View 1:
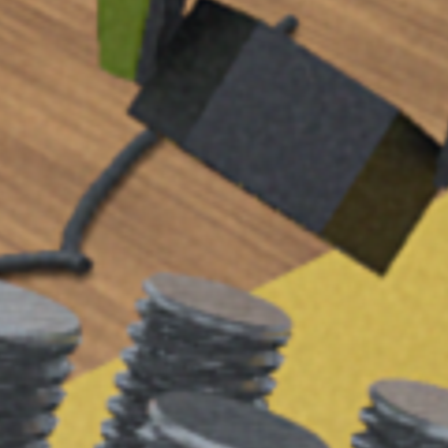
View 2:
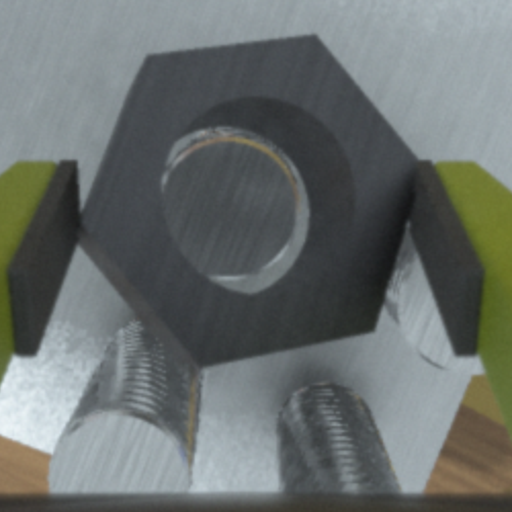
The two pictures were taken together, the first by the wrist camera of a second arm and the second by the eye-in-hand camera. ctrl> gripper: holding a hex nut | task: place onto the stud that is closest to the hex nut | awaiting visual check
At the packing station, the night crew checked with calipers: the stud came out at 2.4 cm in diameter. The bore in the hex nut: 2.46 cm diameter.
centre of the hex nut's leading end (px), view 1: [253, 196]
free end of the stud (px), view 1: [219, 299]
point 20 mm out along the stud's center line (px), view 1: [258, 168]
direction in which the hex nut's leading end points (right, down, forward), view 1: [-0.54, 0.84, 0.10]
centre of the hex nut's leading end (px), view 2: [226, 211]
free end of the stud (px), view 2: [228, 209]
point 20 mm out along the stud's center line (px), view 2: [225, 227]
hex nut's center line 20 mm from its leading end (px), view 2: [260, 194]
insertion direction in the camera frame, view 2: [0.00, -0.06, 1.00]
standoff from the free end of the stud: 15.6 mm
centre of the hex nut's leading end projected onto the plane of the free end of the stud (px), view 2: [228, 198]
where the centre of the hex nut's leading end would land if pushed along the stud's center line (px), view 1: [223, 297]

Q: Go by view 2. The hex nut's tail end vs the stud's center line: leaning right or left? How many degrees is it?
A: right, 13°

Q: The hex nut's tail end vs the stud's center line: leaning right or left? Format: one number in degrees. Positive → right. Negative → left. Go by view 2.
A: 13

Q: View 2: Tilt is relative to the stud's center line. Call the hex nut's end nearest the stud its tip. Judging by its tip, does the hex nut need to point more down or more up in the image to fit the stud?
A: up

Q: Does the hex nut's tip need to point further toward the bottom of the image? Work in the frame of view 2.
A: No

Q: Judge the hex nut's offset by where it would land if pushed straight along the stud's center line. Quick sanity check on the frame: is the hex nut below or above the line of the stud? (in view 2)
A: Above

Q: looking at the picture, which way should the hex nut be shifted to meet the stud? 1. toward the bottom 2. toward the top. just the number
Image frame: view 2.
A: 1

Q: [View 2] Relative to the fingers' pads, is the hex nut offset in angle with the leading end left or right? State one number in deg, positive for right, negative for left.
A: -13

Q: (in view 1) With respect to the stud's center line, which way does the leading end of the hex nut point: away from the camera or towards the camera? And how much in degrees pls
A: towards, 10°

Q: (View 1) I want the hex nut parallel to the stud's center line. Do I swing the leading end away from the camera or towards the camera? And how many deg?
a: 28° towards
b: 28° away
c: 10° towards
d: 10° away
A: d

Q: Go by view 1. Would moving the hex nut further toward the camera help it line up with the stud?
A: Yes

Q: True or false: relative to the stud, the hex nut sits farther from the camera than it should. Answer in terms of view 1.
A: True
